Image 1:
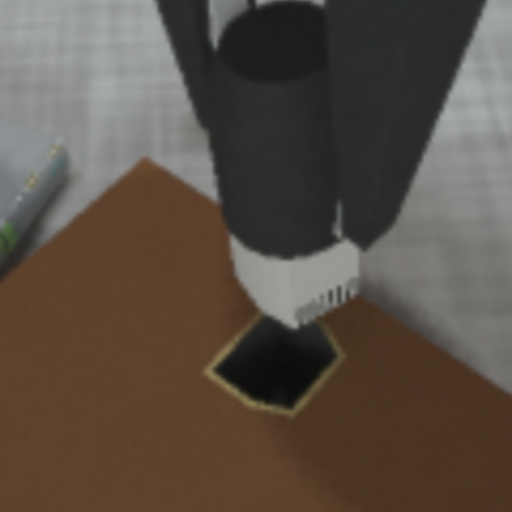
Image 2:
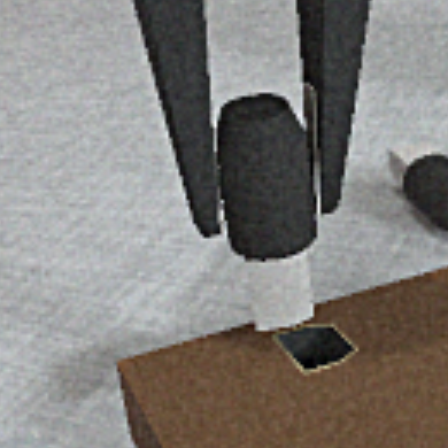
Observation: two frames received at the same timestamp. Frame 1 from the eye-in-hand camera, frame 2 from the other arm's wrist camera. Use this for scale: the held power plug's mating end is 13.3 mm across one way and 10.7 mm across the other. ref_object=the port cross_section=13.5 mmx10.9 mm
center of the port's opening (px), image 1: (280, 358)
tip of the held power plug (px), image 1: (304, 281)
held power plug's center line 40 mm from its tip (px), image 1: (281, 43)
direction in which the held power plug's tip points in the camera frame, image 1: [0.07, 0.66, 0.75]
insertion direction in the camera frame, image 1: [-0.02, 0.65, 0.76]
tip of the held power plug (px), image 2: (283, 307)
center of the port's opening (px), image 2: (316, 345)
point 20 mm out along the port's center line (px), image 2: (312, 248)
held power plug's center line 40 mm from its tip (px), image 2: (254, 110)
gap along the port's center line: 0.47 cm
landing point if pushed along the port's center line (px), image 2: (285, 329)
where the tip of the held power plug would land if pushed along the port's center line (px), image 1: (302, 302)
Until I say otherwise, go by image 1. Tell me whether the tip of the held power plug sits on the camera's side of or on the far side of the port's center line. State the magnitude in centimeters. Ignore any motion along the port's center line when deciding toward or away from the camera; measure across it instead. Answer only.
far side, 0.82 cm
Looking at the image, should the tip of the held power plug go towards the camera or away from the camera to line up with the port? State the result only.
towards
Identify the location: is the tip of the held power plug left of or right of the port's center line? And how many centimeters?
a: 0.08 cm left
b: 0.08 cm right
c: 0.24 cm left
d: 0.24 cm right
d
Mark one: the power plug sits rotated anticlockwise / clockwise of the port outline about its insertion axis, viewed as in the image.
clockwise
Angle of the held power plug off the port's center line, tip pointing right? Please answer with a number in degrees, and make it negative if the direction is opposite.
+5
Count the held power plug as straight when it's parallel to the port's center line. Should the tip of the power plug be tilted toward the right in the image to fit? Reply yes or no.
no
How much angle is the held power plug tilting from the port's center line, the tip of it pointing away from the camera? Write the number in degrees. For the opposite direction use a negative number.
-1
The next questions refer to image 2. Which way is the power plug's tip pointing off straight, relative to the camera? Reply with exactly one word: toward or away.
away
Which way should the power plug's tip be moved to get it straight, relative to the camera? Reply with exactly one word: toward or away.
toward
